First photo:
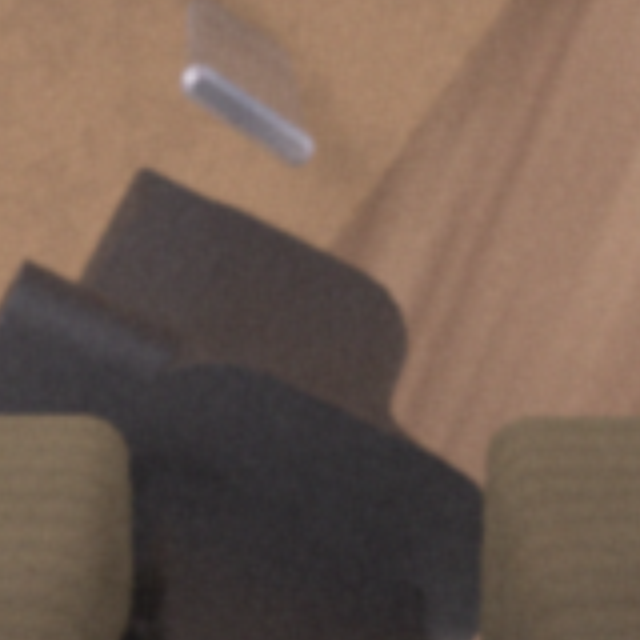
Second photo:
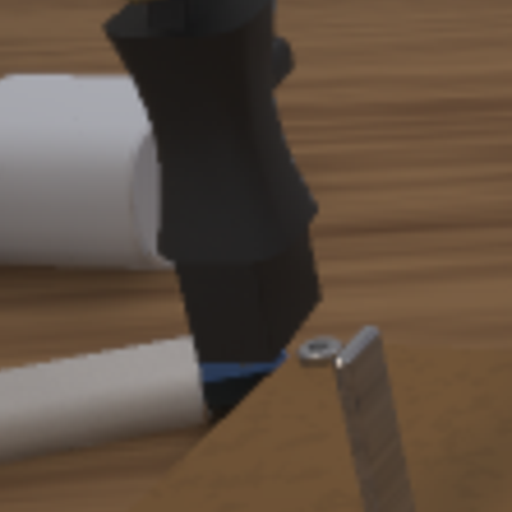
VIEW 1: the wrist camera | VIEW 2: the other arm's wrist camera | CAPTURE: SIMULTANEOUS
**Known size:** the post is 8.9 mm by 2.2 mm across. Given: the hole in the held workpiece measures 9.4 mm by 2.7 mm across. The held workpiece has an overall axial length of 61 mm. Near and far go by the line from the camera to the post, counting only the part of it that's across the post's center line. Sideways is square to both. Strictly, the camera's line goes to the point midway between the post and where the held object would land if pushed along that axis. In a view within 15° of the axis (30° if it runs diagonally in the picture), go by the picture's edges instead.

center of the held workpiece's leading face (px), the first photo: (223, 285)
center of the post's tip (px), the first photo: (247, 119)
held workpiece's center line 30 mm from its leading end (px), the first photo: (258, 507)
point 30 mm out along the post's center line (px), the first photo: (263, 274)
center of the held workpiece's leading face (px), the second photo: (261, 330)
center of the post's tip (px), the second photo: (355, 341)
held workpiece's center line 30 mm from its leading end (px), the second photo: (204, 68)
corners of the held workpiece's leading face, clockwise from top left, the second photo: (249, 297), (324, 298), (275, 365), (195, 364)
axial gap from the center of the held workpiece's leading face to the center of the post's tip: 3 mm
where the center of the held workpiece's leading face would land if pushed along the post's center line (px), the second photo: (267, 354)
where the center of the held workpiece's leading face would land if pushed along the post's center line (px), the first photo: (222, 269)
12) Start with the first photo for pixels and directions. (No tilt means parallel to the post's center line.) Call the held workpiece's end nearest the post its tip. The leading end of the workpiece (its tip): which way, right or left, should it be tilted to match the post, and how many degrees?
Right, 2°
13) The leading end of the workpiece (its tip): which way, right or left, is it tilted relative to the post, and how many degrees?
Left, 2°
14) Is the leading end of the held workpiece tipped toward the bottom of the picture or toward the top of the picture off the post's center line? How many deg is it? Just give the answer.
0°
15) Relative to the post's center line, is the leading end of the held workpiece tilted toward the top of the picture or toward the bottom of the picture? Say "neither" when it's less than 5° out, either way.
neither
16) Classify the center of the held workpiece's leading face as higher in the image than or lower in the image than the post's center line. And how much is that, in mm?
lower, 9 mm
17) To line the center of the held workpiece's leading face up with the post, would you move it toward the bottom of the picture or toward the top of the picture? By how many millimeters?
up, 9 mm
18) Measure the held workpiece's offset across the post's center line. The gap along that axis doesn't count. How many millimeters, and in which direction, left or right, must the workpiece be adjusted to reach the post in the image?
2 mm, right
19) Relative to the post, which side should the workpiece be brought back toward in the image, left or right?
Right
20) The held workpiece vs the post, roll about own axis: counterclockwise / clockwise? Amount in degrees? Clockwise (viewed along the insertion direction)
counterclockwise, 7°
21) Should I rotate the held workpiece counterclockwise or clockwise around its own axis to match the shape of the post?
clockwise
